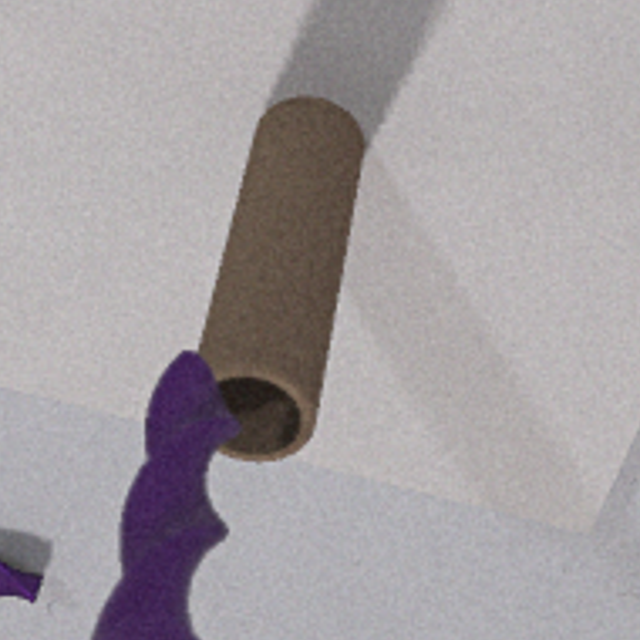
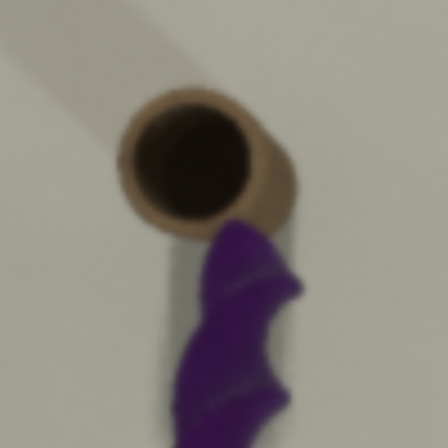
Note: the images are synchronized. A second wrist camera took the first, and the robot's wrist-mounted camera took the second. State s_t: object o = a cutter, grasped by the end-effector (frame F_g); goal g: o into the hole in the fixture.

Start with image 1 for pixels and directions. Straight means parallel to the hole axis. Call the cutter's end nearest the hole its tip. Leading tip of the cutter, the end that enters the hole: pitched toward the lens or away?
Away
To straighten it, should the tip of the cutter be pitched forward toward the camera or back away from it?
The tip should be pitched forward toward the camera.
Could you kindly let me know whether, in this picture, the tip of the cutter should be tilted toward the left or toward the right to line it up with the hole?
The tip should be tilted toward the right.
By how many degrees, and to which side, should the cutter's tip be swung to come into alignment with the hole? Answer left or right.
2 degrees, right
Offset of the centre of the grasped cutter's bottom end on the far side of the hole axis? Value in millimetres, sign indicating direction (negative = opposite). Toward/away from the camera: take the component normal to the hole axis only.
-8.6
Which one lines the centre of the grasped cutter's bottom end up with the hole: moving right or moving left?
right
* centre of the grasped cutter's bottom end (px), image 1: (199, 391)
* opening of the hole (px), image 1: (249, 416)
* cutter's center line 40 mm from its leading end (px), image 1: (160, 604)
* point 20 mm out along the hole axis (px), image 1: (215, 573)
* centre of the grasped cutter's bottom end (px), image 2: (256, 259)
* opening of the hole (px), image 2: (192, 162)
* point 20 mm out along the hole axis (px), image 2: (164, 146)
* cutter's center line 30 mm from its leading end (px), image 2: (227, 421)
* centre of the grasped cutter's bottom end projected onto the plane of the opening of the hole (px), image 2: (263, 260)
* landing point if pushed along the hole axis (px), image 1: (213, 336)
